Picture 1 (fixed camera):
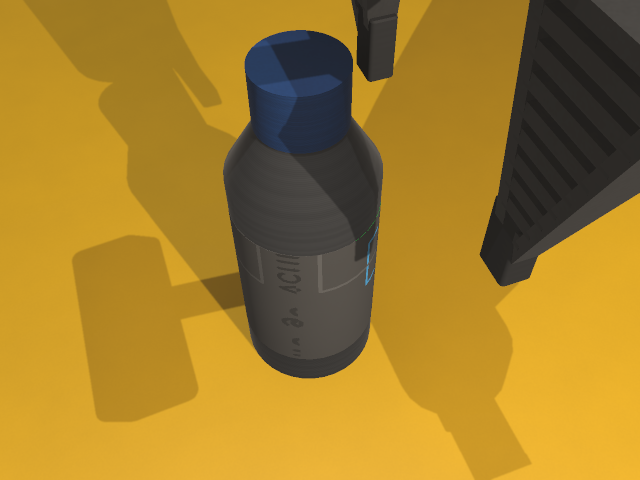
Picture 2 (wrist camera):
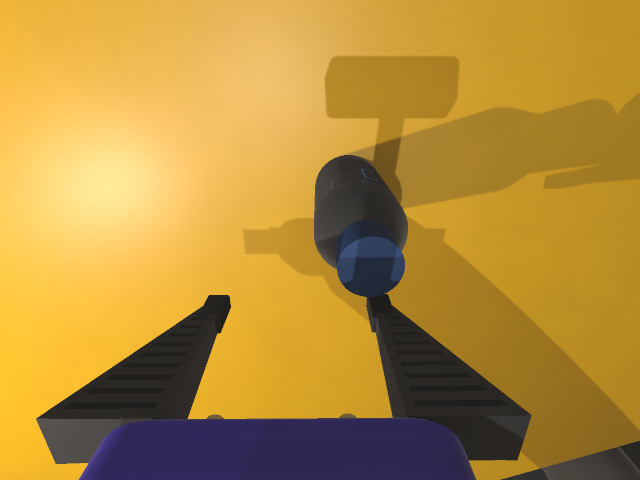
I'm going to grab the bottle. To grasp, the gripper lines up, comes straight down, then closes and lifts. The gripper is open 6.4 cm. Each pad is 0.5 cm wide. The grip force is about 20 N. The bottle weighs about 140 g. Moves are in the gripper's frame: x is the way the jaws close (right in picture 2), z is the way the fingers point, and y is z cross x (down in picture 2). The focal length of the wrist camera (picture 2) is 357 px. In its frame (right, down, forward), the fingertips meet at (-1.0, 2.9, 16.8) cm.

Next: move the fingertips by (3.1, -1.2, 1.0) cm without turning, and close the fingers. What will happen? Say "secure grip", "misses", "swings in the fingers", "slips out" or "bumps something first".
slips out

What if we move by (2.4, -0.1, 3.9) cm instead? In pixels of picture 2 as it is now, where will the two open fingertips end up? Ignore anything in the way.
(287, 262) and (399, 261)

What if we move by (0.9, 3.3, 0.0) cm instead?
(255, 355) and (381, 355)

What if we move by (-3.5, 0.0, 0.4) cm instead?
(160, 296) and (292, 295)

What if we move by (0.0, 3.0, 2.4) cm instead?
(245, 322) and (358, 321)
